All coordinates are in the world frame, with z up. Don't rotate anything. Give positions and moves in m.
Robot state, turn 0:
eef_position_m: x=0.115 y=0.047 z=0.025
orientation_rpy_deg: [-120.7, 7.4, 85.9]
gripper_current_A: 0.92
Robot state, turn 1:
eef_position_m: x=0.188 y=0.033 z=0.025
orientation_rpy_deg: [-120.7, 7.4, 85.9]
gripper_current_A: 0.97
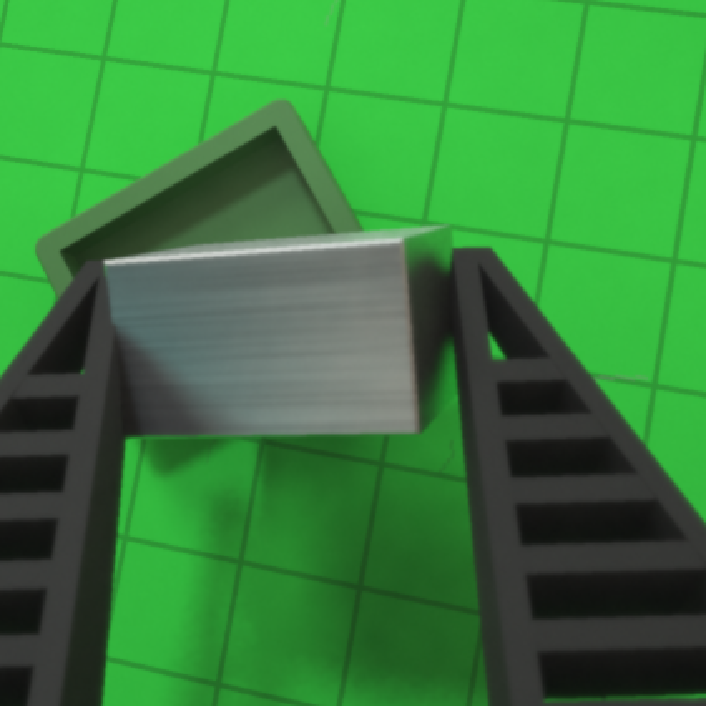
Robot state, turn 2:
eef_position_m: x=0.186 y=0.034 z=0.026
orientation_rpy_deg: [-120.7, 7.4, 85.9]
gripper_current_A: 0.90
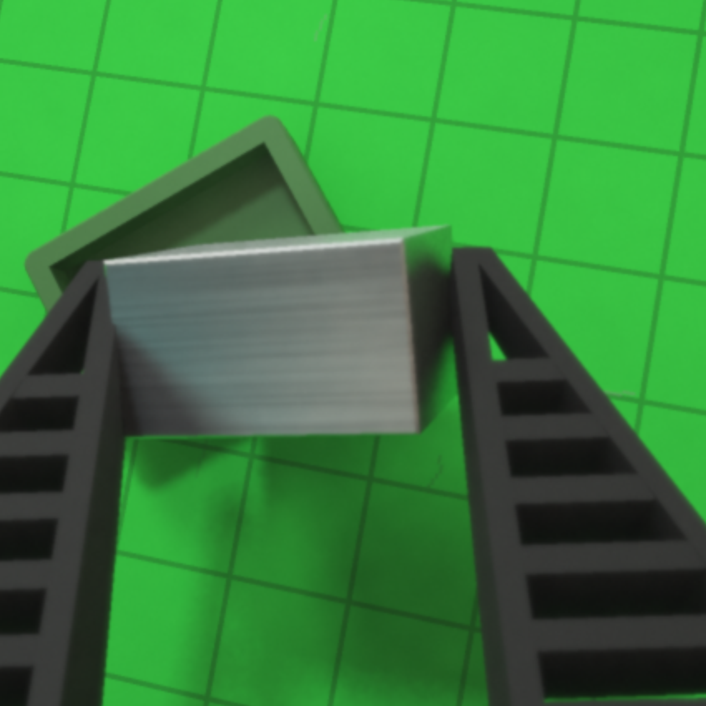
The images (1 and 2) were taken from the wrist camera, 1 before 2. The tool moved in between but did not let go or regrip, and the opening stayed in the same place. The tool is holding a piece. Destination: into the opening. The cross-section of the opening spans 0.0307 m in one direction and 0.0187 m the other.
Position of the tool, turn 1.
x=0.188 y=0.033 z=0.025
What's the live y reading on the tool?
0.034
